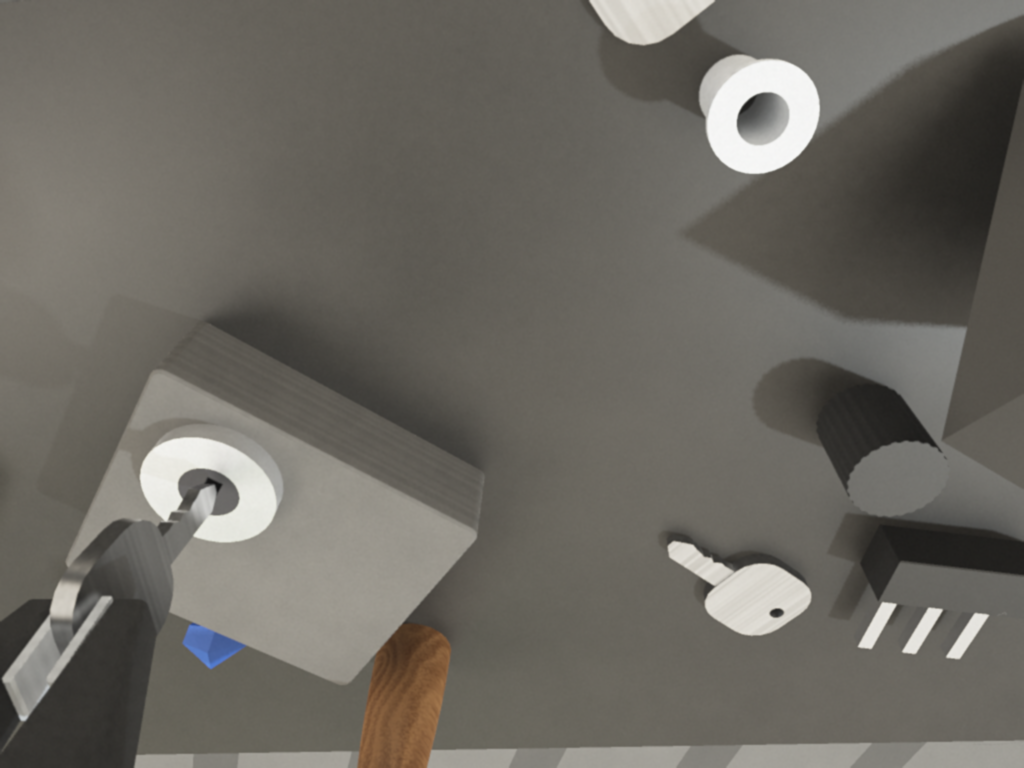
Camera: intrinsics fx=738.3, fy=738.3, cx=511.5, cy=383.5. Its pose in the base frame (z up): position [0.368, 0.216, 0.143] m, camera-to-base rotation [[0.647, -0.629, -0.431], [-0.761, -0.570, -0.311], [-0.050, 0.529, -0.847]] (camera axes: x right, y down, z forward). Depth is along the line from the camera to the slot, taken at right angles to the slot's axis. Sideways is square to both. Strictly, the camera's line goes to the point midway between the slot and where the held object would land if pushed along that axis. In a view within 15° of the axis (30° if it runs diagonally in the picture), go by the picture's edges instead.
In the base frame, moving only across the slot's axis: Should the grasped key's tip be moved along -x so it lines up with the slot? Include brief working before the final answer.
Move right ≈ 0.3 mm, along [0.10, -0.99, 0.00]
Move farther from the camera ≈ 3.9 mm, along [-0.99, -0.10, 0.00]
x: 0.3 × 0.1 + 3.9 × -0.99 = -3.8 mm
Final answer: yes

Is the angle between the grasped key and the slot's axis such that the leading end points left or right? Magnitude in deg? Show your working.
Leading end at (209, 488)
30 mm back along its center line: (123, 594)
If it were straight, that would be at (139, 602)
The difference has a component of 18.0 px left
At about 6.14 px/mm, that's 18.0 / 6.14 = 2.9 mm
Its tail end leans asin(2.9 / 30) = 6° that way, so its leading end points right
Final answer: right, 6 deg

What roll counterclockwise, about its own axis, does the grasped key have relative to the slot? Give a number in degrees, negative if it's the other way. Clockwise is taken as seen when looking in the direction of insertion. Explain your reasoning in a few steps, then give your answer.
Across its leading end, its midline runs from (203, 487) to (215, 488)
Matched to the slot, that would run from (203, 485) to (215, 491)
So it's rolled about 33° counterclockwise
Final answer: 33

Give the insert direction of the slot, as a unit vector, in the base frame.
[0.00, 0.00, -1.00]

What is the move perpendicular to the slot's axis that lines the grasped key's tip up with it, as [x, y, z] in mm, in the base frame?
[-3.8, -0.7, 0.0]

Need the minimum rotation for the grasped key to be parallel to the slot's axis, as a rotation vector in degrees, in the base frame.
[6, 1, 0]

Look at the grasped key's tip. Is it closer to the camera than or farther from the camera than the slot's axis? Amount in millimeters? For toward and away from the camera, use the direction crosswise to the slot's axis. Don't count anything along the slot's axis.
closer, 3.9 mm

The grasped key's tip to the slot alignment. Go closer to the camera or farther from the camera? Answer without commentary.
farther
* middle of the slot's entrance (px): (208, 492)
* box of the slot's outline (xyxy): [194, 476, 223, 507]
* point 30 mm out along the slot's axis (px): (141, 603)
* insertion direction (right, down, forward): [0.05, -0.53, 0.85]
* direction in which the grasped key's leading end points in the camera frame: [0.13, -0.48, 0.87]
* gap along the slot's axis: 2.6 mm
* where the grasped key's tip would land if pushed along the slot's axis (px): (214, 480)
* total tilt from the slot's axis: 6 deg
